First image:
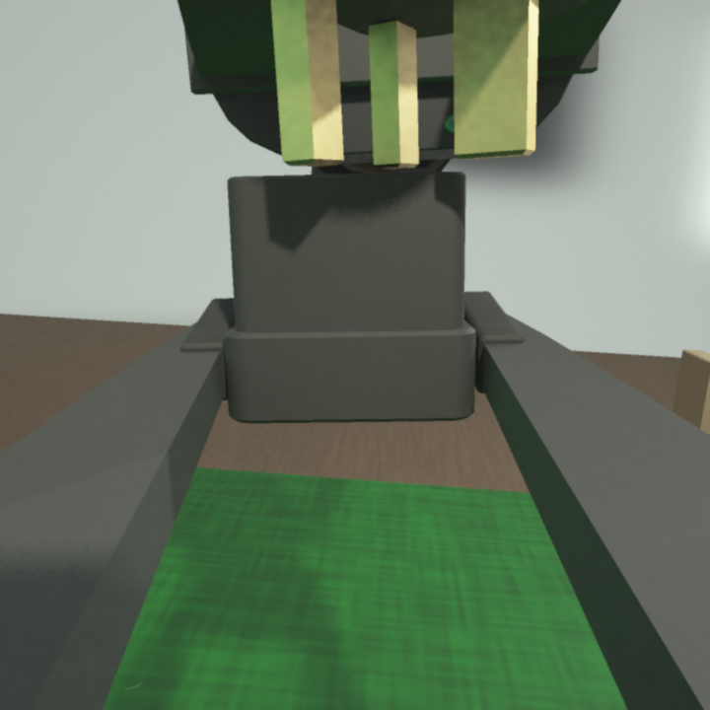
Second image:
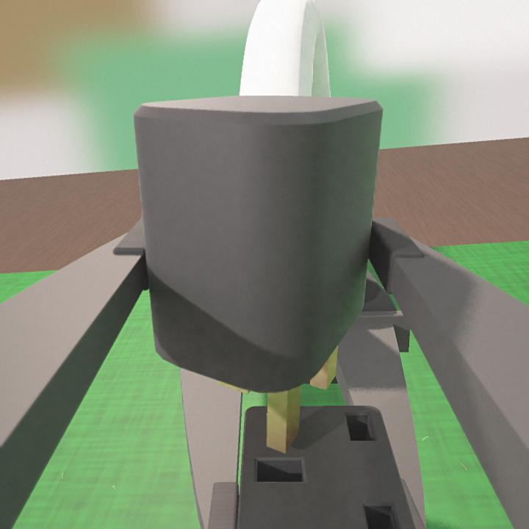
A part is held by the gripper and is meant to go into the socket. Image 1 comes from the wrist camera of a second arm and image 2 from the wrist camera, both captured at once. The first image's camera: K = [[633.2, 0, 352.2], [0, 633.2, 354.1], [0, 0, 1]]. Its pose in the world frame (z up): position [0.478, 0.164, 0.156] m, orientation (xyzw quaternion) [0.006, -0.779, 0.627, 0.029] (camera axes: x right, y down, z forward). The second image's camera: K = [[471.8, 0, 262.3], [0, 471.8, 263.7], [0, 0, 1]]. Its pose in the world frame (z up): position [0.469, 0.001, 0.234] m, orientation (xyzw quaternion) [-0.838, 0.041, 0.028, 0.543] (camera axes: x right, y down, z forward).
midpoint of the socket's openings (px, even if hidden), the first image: [349, 183]
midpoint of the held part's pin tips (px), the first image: [431, 161]
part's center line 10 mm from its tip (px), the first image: [430, 70]
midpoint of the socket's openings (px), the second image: [319, 469]
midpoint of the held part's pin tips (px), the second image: [265, 395]
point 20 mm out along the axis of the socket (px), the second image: [323, 385]
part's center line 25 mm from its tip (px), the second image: [267, 296]
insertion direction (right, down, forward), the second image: [0.02, 0.90, 0.43]
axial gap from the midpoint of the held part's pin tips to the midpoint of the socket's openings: 0.9 mm
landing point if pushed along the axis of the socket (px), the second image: [265, 398]
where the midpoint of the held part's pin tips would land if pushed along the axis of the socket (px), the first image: [431, 170]
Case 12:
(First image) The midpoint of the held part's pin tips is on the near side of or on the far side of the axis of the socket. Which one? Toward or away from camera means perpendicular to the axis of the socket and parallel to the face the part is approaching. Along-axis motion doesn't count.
near side
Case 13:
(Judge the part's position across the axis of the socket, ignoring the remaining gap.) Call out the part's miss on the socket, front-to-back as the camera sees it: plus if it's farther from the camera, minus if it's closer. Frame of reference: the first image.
-19.1 mm
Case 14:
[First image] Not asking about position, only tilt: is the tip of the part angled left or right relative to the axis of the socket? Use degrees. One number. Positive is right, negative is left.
1
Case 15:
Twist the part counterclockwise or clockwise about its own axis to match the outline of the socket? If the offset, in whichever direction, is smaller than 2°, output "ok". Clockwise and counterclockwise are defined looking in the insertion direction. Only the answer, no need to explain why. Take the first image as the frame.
counterclockwise
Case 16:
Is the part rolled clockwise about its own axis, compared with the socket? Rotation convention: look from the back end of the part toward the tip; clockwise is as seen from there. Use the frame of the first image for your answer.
yes
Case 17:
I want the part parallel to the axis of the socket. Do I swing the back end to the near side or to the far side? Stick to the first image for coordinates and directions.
far side
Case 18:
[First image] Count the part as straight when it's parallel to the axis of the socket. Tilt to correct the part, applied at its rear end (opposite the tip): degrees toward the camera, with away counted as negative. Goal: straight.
-3°
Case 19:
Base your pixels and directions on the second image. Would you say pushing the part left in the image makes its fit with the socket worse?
Yes
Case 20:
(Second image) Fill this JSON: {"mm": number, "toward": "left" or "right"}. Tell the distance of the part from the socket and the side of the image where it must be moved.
{"mm": 11.2, "toward": "right"}
